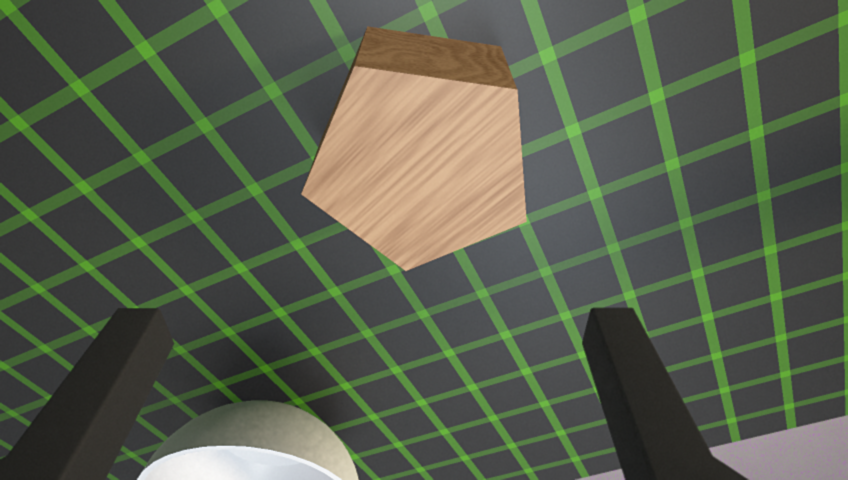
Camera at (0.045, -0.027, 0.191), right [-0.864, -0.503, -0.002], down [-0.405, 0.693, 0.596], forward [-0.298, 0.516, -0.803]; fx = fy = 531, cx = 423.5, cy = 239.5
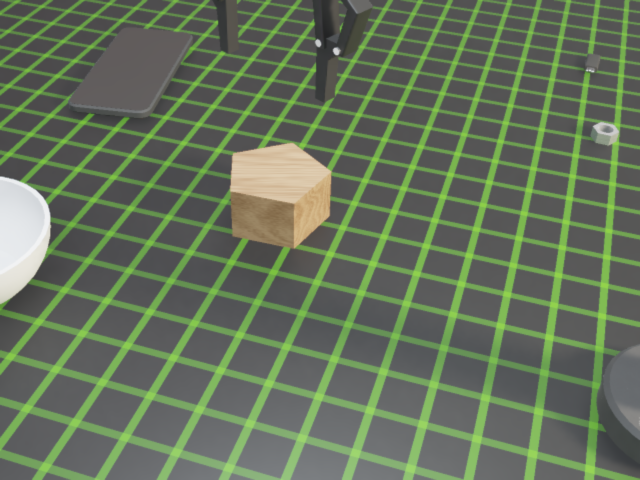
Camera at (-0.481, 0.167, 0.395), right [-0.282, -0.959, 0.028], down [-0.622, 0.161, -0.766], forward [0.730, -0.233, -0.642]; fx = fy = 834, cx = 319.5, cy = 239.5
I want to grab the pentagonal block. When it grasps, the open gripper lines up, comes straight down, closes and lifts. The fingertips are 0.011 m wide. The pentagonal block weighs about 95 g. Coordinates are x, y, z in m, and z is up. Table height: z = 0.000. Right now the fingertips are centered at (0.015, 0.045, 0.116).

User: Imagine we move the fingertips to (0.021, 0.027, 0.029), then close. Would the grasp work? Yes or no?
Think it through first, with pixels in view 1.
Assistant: Open fingertips: (270, 82) and (539, 81)
Their height above the table: 0.029 m
Way in: clear.
The fingers overlap it by 0.013 m from their tips.
Width at the pads: 0.052 m
Once gripped, the pads press on it about 20° from head-on.
Weight: about 95 g
Center of mass: (421, 147), 0.027 m horizontally from the middle of where it's gripped
The pads can hold that.
Answer: Yes
